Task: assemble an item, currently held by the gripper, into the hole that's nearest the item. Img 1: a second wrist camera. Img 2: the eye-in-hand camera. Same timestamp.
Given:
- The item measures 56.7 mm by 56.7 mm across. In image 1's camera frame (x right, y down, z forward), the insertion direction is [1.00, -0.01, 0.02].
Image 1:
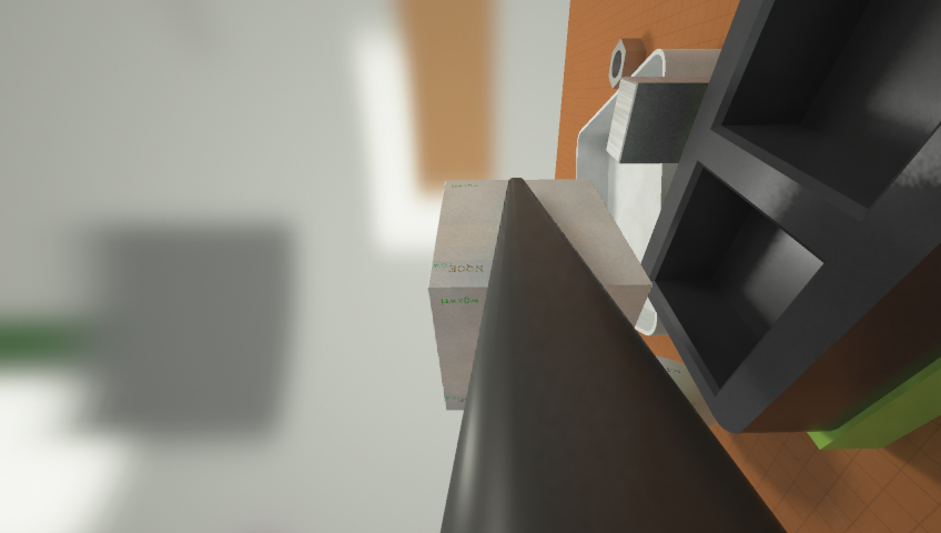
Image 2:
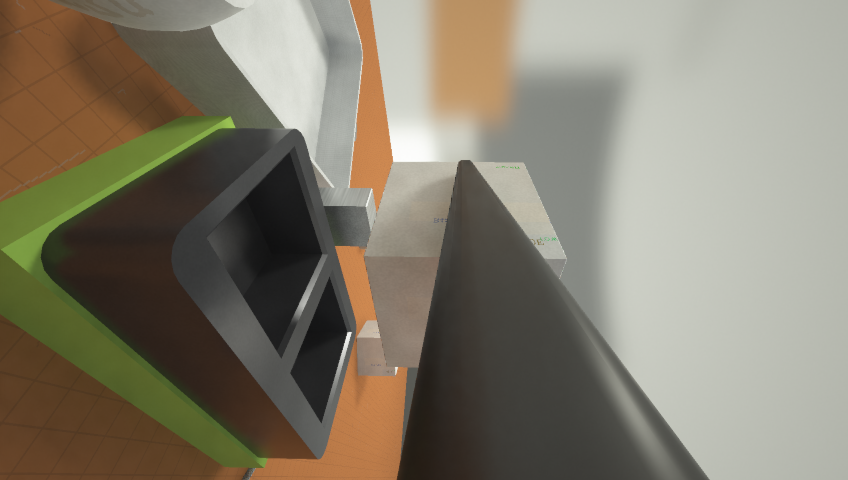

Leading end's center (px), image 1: [595, 289]
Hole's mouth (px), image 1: [706, 274]
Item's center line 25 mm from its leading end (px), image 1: [524, 290]
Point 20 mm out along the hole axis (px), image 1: [652, 275]
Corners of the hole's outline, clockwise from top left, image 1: [698, 167], [815, 263], [714, 389], [650, 280]
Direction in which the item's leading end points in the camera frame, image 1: [1.00, -0.01, 0.02]
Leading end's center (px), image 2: [389, 260]
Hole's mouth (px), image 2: [288, 248]
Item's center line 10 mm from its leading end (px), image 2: [415, 261]
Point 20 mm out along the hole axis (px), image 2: [336, 249]
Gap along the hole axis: 43 mm
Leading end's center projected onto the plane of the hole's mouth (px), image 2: [281, 259]
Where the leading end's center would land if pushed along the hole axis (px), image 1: [715, 287]
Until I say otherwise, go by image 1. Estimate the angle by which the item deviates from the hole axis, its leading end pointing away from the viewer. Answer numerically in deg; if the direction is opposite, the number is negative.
0
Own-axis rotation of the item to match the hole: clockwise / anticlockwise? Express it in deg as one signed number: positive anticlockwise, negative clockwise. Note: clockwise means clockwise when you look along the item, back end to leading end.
0
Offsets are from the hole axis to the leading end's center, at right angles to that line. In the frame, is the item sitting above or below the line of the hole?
Below
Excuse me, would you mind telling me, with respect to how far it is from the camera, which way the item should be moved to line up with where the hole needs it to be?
Farther from the camera
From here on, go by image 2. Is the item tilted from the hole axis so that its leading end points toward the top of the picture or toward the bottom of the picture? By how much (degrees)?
0°
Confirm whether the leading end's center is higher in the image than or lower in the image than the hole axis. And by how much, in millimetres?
4 mm lower
